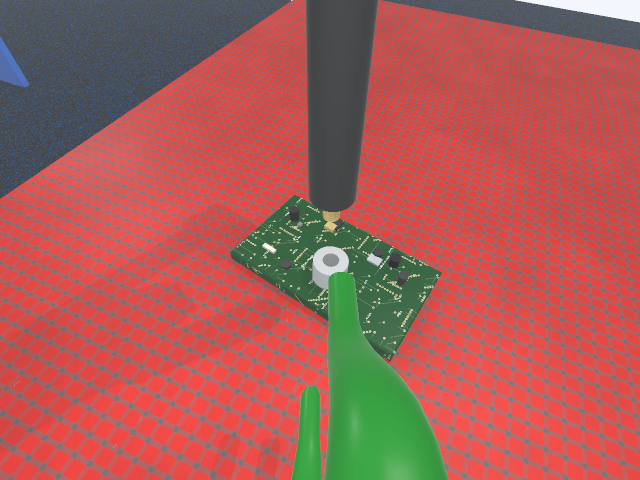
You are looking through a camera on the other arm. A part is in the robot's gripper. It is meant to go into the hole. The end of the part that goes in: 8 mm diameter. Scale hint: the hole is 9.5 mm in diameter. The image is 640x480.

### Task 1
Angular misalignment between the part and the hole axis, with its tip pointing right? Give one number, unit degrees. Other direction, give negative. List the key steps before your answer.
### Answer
Tip at (331, 215)
50 mm back along its center line: (335, 120)
If it were straight, that would be at (340, 116)
The difference has a component of 4.2 px left
At about 2.91 px/mm, that's 4.2 / 2.91 = 1.4 mm
Its rear end leans asin(1.4 / 50) = 2° that way, so its tip points right
=> 2
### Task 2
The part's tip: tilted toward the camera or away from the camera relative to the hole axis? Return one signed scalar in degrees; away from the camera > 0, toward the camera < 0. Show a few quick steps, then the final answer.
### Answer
If it were straight, the part would be seen about 44° from end-on
It's seen about 40° from end-on
Its rear end leans 44 - 40 = 4° toward the camera, so its tip points away from the camera
=> 4
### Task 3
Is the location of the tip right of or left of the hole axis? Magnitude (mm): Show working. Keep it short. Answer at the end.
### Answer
Tip at (331, 215), hole at (330, 259)
Gap along the axis ≈ 44.8 mm
Pushed straight in, it lands at (325, 271)
Its miss has a component of 3.8 px left
Scale that way ≈ 1.78 px/mm
Offset = 3.8 / 1.78 = 2.1 mm
=> Left, 2.1 mm
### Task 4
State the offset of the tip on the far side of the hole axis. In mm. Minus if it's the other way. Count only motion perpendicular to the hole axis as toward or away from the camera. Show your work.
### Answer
Tip at (331, 215), hole at (330, 259)
Gap along the axis ≈ 44.8 mm
Pushed straight in, it lands at (325, 271)
Its miss has a component of 12.2 px toward the camera
Scale that way ≈ 1.44 px/mm
Offset = 12.2 / 1.44 = 8.5 mm
=> -8.5
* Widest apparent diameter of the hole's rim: 17 px
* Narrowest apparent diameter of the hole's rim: 13 px
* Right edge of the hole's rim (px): (339, 260)
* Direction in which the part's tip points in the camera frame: [-0.01, 0.58, 0.81]
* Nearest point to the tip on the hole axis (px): (337, 203)
